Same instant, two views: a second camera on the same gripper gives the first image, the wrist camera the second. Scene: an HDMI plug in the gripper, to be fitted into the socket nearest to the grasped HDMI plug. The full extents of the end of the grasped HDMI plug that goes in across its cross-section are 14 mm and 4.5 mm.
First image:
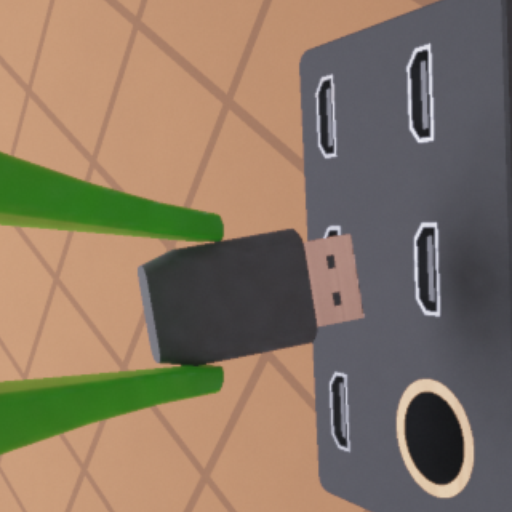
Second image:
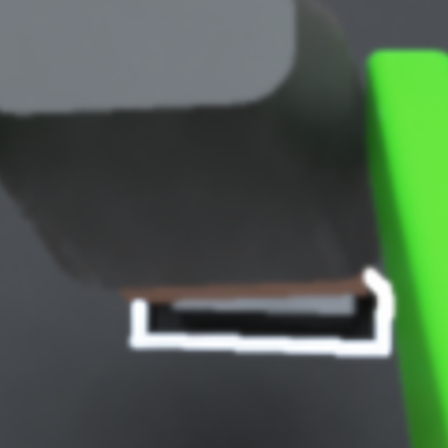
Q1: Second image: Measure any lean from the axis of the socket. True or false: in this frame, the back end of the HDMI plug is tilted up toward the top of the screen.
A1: True

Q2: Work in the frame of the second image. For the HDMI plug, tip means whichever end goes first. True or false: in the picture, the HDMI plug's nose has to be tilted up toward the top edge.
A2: True

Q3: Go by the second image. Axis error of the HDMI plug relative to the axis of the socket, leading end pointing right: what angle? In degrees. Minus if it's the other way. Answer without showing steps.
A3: 6

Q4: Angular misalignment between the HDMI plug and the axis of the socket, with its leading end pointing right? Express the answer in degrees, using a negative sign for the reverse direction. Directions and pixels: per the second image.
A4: 6

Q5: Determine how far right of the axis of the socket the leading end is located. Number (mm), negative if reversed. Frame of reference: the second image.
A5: 0.0

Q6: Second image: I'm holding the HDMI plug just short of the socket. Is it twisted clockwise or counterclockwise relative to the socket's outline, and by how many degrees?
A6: Counterclockwise, 3 degrees.

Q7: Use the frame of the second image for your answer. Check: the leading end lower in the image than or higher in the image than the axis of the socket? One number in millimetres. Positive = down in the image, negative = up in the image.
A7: -0.2
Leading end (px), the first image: (352, 275)
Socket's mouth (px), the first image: (426, 269)
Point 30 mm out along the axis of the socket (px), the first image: (273, 283)
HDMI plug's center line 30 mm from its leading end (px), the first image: (180, 308)
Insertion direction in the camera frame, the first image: [0.93, -0.09, 0.35]
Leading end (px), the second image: (248, 262)
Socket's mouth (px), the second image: (261, 298)
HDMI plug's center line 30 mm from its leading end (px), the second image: (151, 76)
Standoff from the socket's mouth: 14.9 mm
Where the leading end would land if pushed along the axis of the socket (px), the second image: (262, 295)
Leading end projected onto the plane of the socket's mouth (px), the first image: (426, 269)

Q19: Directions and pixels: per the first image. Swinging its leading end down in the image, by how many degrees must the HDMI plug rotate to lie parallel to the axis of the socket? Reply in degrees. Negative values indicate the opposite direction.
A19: 5
